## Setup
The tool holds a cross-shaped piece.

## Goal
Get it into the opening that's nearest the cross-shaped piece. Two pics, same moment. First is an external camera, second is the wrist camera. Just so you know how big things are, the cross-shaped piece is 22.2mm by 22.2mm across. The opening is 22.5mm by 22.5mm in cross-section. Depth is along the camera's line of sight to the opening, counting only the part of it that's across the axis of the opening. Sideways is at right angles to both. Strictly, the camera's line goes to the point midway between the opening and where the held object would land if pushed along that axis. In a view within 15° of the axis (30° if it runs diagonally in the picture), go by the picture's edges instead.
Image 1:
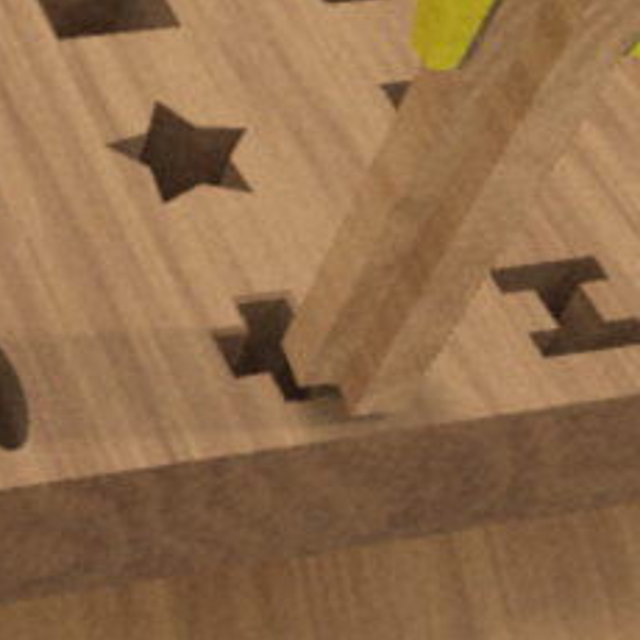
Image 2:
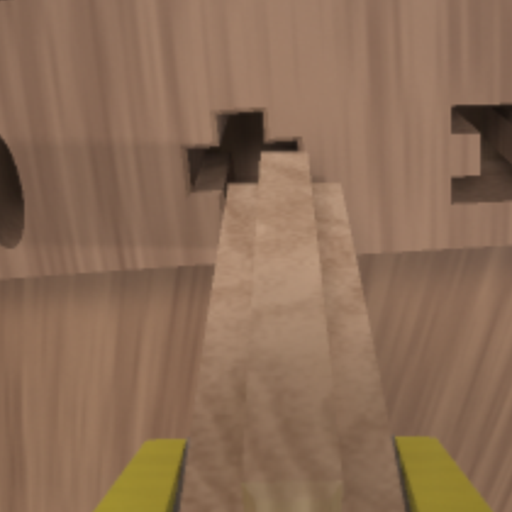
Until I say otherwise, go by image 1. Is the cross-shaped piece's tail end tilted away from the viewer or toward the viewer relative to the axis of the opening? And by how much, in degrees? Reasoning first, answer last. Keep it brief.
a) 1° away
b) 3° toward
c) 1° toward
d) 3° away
Tip at [351, 363]
50 mm back along its center line: [467, 155]
If it were straight, that would be at [455, 138]
The difference has a component of 11.7 px toward the viewer
At about 4.38 px/mm, that's 11.7 / 4.38 = 2.7 mm
Its tail end leans asin(2.7 / 50) = 3° that way, so its tip points away from the viewer
=> b
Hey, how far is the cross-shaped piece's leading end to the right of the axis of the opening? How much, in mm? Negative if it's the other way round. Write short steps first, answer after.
Tip at [351, 363], opening at [287, 345]
Gap along the axis ≈ 2.1 mm
Pushed straight in, it lands at [347, 371]
Its miss has a component of 65.9 px to the right
Scale that way ≈ 6.18 px/mm
Offset = 65.9 / 6.18 = 10.7 mm
=> 10.7
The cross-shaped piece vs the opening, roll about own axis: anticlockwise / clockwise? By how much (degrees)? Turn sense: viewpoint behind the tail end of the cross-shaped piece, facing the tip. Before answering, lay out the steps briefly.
Across its tip, its midline runs from [295, 368] to [407, 358]
Matched to the opening, that would run from [296, 370] to [406, 355]
So it's rolled about 3° clockwise
=> clockwise, 3°
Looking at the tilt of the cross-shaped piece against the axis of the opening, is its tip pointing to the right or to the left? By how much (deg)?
left, 3°
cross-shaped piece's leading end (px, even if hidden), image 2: [284, 202]
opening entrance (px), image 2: [243, 167]
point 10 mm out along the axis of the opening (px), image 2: [241, 182]
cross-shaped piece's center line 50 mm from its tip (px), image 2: [287, 337]
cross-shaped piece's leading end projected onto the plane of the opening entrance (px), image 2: [284, 199]
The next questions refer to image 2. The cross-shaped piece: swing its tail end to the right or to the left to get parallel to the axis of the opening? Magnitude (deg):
left, 1°
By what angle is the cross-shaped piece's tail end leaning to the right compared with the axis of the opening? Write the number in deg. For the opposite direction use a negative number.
1
